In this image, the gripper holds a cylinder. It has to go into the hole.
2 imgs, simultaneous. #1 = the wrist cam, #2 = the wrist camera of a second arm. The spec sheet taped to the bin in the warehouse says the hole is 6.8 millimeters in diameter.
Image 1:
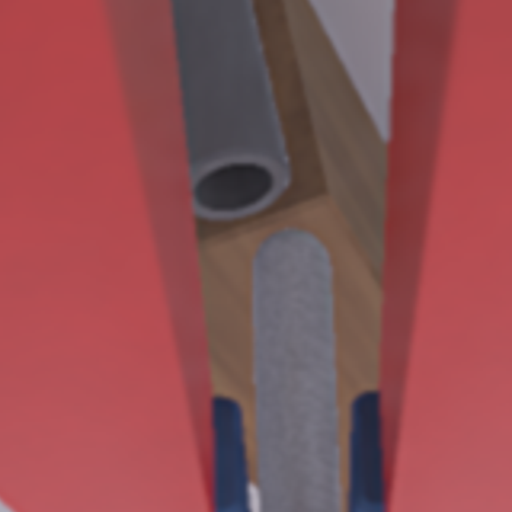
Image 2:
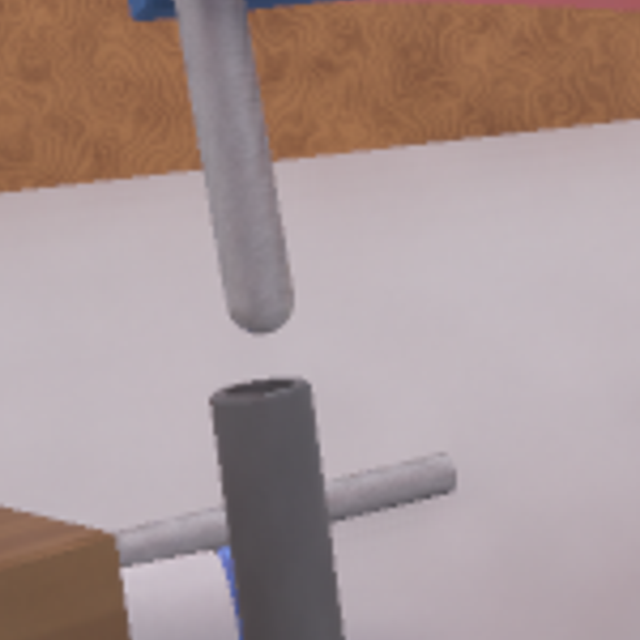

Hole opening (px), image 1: (233, 187)
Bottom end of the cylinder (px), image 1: (290, 236)
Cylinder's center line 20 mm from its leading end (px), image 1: (298, 456)
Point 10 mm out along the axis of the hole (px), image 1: (257, 292)
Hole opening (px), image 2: (260, 387)
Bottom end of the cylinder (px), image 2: (265, 333)
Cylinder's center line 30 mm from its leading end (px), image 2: (212, 18)
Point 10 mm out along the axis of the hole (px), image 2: (246, 284)
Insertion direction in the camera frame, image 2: [0.11, 0.98, 0.15]
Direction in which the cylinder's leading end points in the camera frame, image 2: [0.17, 0.99, -0.01]
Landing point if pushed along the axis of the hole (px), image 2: (273, 392)
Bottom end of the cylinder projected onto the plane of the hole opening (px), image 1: (276, 177)
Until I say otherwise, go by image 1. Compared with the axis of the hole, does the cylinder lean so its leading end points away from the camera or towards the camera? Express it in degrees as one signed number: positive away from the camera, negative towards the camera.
1
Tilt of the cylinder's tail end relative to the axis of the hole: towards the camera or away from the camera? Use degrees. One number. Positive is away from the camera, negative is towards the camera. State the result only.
-1
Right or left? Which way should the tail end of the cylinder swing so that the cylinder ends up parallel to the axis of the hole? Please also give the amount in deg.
Right, 10 deg
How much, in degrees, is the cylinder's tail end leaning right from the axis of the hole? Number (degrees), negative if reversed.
-10
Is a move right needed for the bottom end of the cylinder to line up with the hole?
No
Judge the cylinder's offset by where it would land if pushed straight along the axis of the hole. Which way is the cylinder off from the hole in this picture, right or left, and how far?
Right, 3.7 mm
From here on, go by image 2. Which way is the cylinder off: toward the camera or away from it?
Toward the camera, 3.5 mm.
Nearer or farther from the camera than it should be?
nearer
